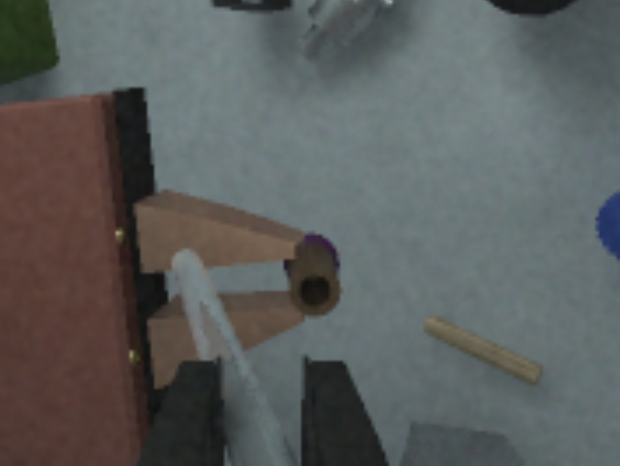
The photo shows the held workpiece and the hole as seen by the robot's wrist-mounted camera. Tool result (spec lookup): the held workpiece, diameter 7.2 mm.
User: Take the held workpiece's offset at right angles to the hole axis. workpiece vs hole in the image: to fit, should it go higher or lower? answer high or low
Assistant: low
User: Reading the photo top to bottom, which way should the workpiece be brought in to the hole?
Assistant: Toward the bottom
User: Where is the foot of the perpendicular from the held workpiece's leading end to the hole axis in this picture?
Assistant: [316, 299]
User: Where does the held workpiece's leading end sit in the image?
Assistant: [186, 263]
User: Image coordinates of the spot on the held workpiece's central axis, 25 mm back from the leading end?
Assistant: [194, 285]
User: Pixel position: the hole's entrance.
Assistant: [314, 291]
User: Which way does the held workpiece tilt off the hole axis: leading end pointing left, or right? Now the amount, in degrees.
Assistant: 11° left
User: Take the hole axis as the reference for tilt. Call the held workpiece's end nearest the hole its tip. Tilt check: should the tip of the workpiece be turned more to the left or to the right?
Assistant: right
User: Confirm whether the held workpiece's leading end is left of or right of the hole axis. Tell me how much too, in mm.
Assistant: 32 mm left
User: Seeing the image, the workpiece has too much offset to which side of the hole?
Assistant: The left
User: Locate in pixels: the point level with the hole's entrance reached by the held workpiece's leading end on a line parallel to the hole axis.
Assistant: [190, 256]
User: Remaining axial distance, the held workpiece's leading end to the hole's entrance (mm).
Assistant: Hard to tell when looking along the axis: roughly 2 to 27 mm. A look from the side would settle it.
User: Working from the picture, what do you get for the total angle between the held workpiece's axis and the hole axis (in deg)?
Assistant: 11
